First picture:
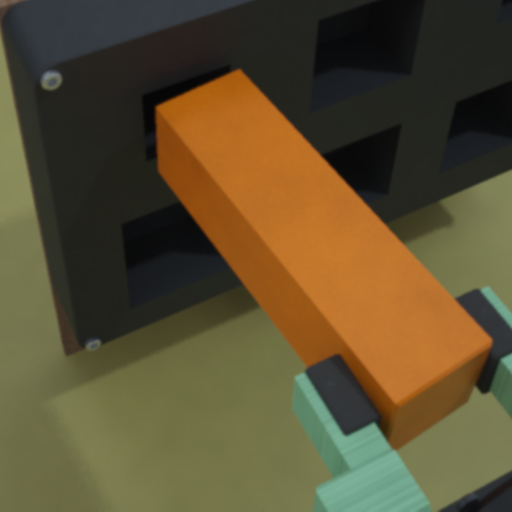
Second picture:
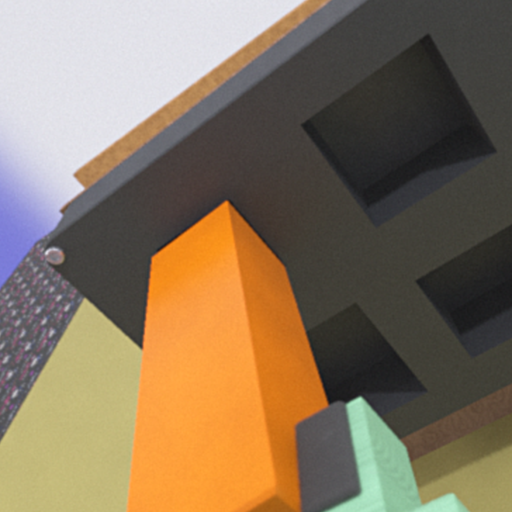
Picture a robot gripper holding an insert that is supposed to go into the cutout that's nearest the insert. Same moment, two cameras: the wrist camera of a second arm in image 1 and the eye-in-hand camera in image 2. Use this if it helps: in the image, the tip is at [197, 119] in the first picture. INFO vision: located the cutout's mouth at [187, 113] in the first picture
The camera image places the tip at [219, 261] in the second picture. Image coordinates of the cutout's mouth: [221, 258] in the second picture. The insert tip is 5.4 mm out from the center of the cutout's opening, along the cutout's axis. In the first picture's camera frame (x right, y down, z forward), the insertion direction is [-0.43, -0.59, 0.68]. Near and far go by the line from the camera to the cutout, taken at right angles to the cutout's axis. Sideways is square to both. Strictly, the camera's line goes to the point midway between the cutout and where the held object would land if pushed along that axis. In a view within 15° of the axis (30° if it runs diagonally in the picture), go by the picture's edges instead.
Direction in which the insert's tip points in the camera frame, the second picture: [-0.11, -0.45, 0.88]
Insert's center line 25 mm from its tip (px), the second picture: [223, 300]
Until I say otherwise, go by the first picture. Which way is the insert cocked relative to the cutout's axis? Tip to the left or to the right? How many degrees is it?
5° left
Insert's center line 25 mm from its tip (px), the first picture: [239, 170]
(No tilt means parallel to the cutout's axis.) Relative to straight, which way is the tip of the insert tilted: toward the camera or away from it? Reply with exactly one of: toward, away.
toward
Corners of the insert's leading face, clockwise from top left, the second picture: [155, 256], [226, 203], [280, 265], [212, 313]
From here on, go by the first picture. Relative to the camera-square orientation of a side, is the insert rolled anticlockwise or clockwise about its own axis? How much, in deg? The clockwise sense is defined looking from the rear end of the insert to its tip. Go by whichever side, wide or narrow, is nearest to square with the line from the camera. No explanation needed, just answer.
26° clockwise
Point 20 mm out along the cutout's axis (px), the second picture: [218, 289]
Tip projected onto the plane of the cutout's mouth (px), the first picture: [190, 109]
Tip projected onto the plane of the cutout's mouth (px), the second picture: [220, 253]
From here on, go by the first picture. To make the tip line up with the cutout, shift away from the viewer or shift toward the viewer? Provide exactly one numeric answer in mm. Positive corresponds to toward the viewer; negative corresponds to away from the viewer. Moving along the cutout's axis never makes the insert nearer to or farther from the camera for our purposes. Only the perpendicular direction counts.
-1.4
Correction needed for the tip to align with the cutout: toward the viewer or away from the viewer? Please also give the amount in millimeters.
1.4 mm away
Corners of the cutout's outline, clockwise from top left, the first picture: [141, 95], [231, 64], [229, 130], [146, 161]
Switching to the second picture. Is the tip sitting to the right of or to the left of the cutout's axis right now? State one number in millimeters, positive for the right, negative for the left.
-0.7
